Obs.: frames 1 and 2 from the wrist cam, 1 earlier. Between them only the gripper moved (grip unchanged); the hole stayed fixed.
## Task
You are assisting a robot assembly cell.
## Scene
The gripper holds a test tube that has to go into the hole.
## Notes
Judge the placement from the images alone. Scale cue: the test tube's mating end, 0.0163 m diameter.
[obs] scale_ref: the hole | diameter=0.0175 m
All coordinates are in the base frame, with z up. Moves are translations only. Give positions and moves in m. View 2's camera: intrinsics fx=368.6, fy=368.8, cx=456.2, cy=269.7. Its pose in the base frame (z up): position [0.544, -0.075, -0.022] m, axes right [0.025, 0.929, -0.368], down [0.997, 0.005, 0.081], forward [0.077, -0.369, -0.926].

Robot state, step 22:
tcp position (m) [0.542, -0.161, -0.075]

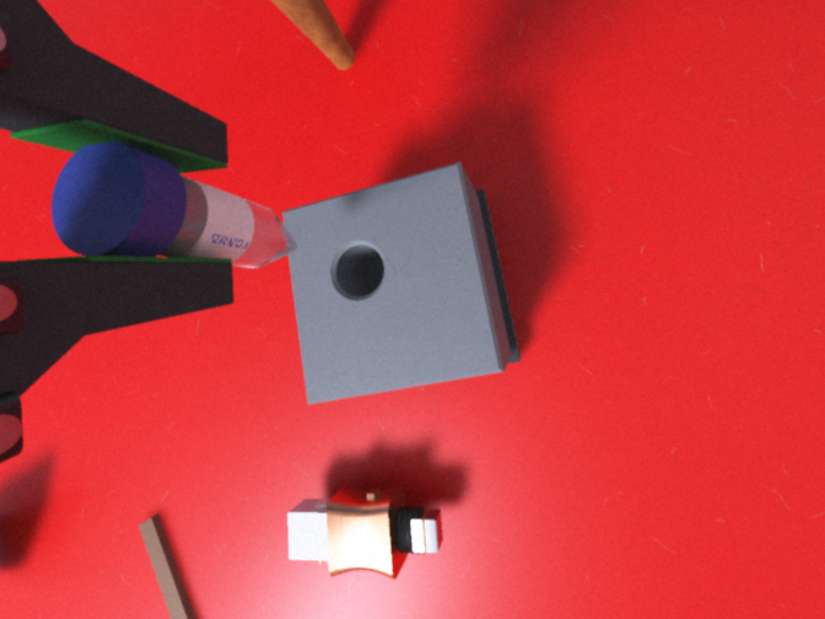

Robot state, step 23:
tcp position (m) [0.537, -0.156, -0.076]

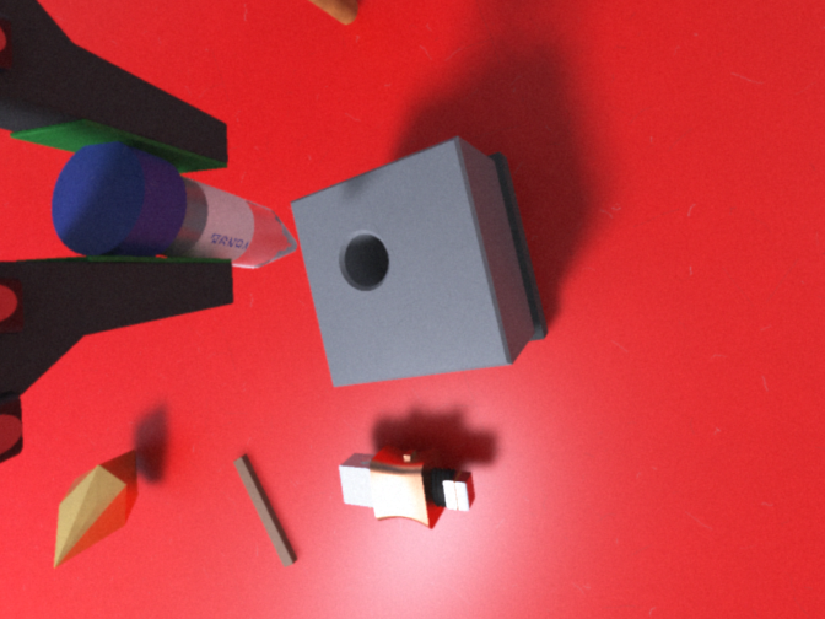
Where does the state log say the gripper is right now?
[0.537, -0.156, -0.076]
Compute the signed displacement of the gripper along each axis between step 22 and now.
[-0.005, 0.005, -0.001]
